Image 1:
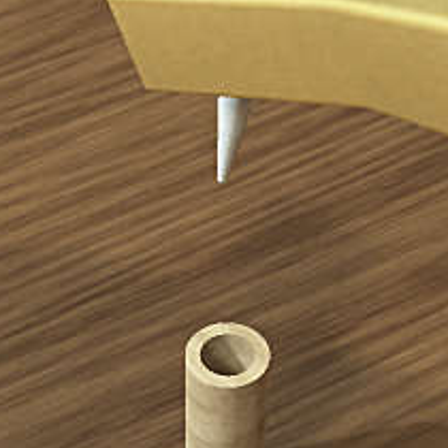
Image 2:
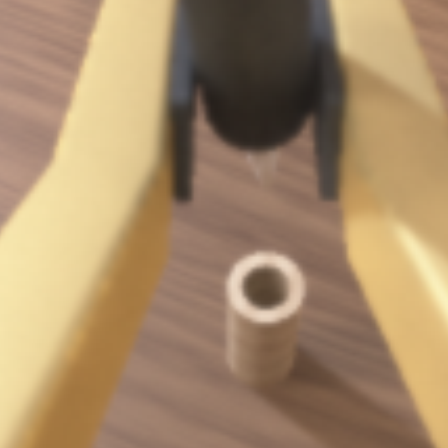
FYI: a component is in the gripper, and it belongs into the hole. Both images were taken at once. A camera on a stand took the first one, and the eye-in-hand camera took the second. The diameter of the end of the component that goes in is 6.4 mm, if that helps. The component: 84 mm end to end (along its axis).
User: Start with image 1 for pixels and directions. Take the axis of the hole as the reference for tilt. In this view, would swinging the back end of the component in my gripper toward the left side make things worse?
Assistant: No
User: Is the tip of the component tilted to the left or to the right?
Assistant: The tip is tilted to the left.
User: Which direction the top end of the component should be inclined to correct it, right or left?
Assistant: It should be inclined to the left.
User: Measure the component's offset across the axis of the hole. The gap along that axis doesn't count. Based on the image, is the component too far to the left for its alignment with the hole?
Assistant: Yes
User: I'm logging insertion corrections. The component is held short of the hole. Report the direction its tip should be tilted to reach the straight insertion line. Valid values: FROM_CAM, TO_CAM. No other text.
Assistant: TO_CAM
